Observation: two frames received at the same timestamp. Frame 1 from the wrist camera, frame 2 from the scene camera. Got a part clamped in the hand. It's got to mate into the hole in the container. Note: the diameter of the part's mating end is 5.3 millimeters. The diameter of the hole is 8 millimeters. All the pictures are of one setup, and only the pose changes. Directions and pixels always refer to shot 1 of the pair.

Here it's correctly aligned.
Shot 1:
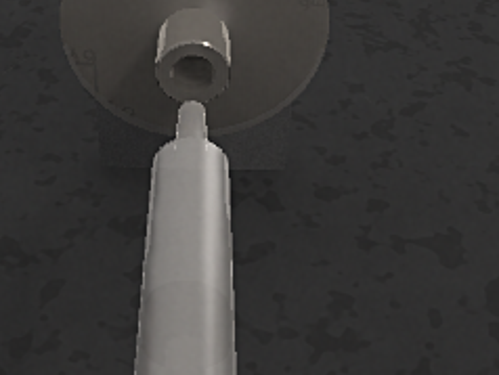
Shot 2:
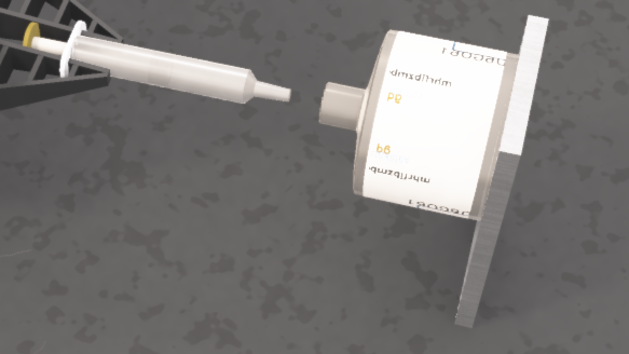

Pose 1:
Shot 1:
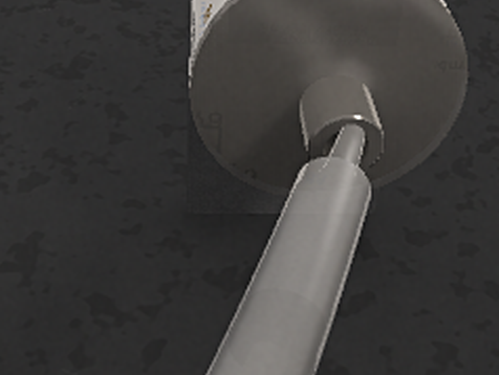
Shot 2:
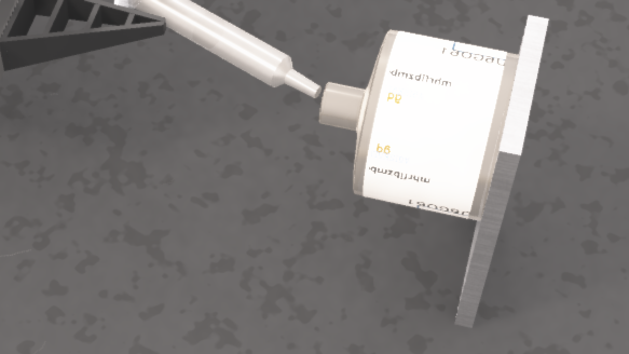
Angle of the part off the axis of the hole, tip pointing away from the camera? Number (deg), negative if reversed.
9
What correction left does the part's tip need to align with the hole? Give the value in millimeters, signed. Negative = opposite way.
1.6
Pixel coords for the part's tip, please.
[352, 135]

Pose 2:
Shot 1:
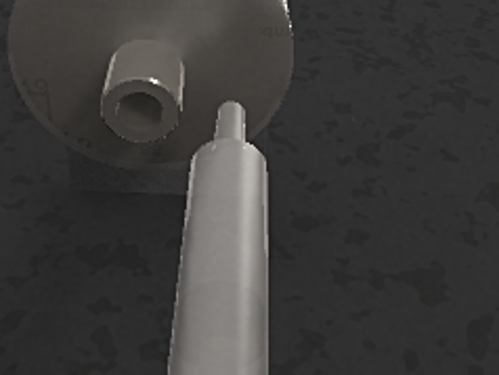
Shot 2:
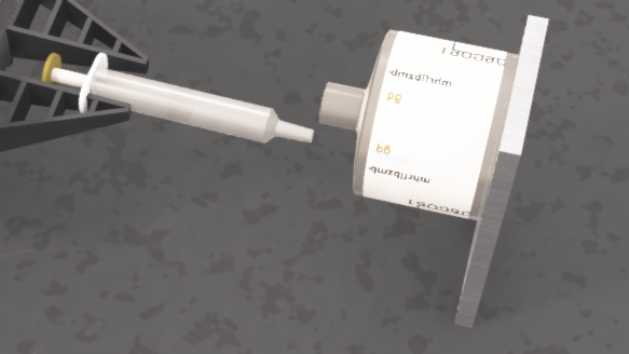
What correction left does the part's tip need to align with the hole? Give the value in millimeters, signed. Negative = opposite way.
15.2
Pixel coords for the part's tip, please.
[231, 112]

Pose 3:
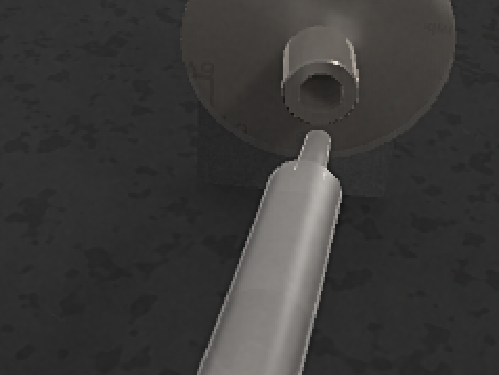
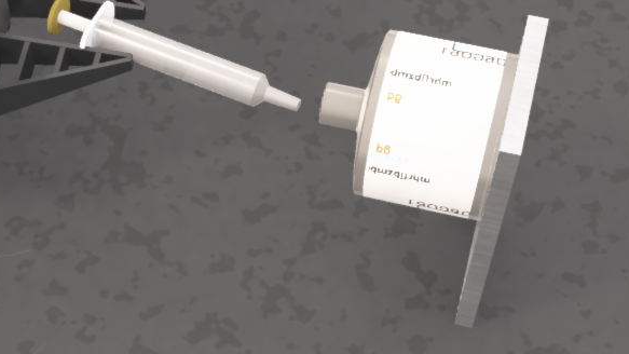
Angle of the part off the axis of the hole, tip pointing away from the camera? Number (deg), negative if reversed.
3
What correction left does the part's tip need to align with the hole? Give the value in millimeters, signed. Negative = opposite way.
-0.7
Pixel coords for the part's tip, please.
[318, 140]

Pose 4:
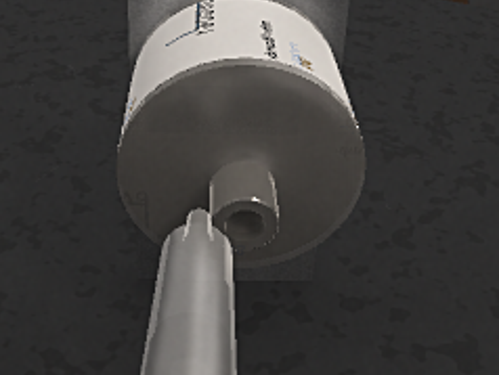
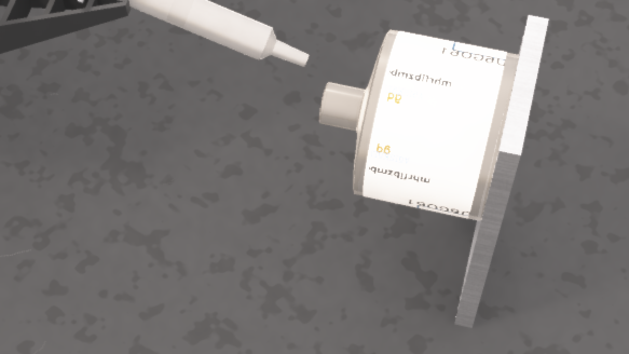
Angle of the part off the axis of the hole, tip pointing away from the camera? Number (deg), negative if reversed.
16
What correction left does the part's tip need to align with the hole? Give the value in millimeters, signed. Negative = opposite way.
-8.5
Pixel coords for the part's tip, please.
[199, 219]

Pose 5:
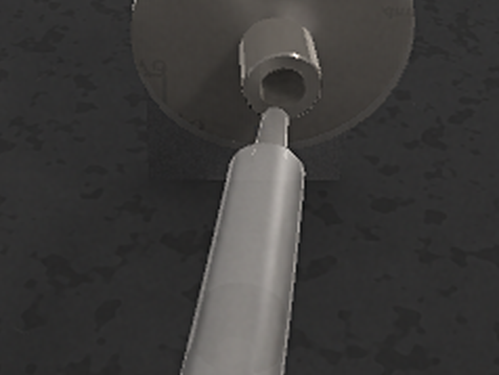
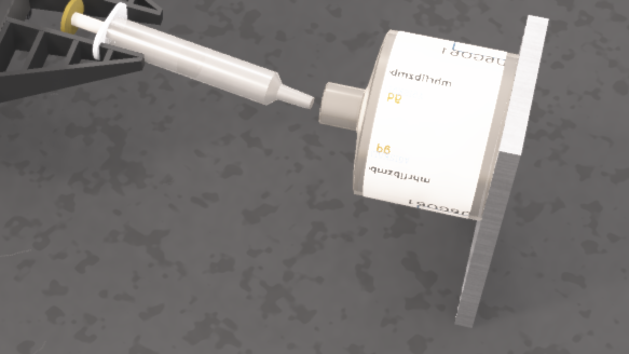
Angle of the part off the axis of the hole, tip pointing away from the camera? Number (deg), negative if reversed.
2
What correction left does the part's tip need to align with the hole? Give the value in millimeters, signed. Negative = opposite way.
-2.0
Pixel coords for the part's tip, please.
[275, 117]
